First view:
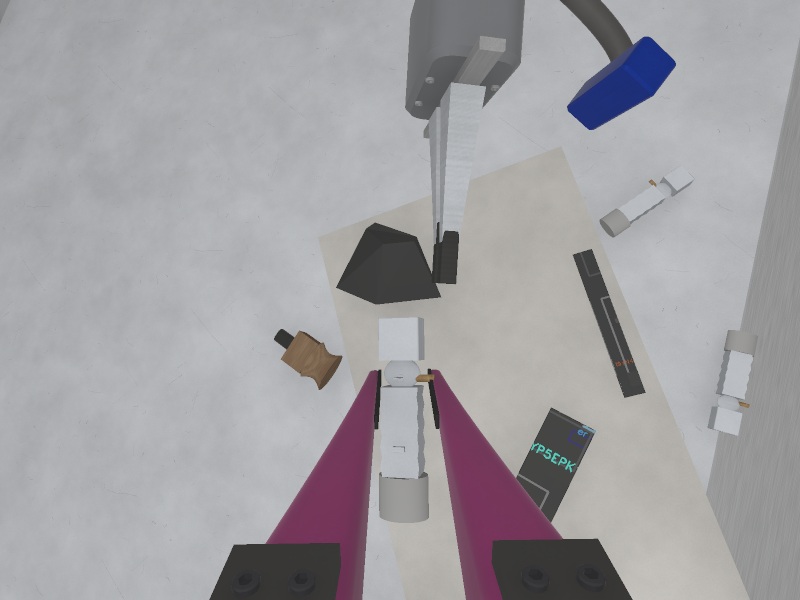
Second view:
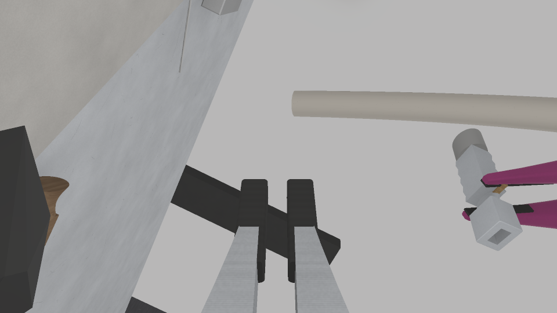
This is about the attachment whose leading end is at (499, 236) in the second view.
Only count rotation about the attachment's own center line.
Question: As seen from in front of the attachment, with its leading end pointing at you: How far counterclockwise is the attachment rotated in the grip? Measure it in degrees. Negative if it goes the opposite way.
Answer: -15
